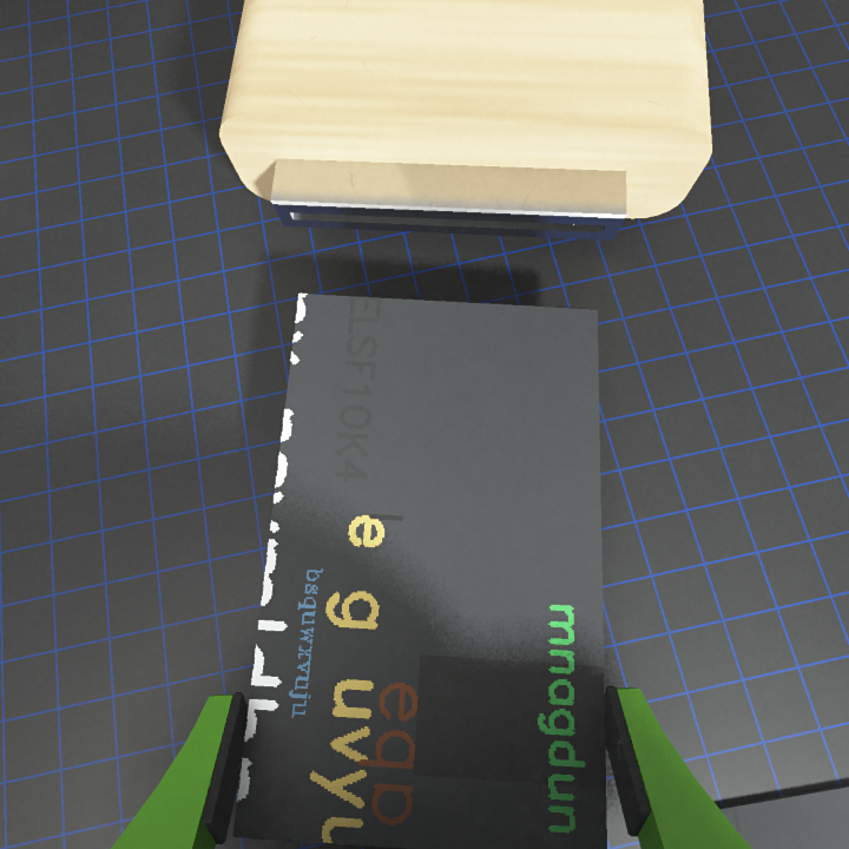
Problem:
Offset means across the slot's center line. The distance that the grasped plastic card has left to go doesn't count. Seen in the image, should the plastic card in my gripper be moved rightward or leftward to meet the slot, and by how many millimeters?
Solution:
Leftward, 1.4 mm

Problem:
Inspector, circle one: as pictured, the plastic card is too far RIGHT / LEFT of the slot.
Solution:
Right

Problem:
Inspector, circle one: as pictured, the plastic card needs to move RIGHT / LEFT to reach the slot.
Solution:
Left

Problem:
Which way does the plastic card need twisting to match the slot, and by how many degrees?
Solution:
Counterclockwise, 2°

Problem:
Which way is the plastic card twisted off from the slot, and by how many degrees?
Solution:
Clockwise, 2°

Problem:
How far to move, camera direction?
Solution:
6.3 mm toward the camera.

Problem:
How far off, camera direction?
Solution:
6.3 mm too far from the camera.

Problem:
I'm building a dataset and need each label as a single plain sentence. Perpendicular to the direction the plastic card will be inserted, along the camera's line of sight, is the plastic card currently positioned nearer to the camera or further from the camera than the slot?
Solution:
It is positioned further from the camera.
